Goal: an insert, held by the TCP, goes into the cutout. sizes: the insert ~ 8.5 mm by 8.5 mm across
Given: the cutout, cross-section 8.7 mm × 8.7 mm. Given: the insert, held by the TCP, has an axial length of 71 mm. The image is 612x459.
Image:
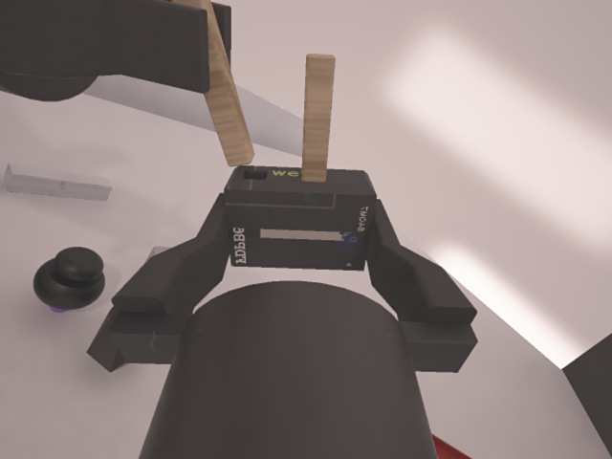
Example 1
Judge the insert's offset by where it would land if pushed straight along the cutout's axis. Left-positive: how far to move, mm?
-4.1 mm
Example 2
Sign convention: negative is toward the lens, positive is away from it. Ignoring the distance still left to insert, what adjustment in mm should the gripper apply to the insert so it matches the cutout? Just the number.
-1.7
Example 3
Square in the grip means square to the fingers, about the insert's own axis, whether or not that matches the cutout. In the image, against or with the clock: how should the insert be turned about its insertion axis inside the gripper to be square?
with the clock
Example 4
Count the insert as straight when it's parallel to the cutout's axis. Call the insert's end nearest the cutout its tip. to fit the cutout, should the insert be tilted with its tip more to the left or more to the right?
left
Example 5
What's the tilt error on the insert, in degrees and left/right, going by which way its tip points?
13° right
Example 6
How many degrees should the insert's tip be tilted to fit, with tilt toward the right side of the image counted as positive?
-13°
